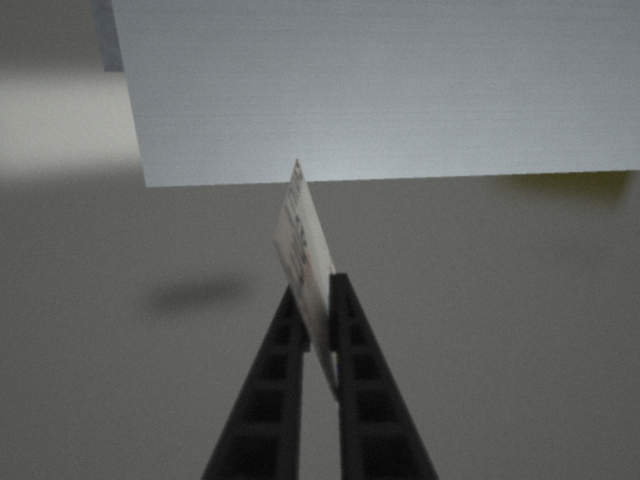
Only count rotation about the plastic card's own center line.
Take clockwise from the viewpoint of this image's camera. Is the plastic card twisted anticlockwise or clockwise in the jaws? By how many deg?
anticlockwise, 17°
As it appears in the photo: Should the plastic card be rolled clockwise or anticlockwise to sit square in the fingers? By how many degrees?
clockwise, 17°
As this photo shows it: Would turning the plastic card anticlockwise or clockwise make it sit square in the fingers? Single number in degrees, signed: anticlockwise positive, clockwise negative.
-17
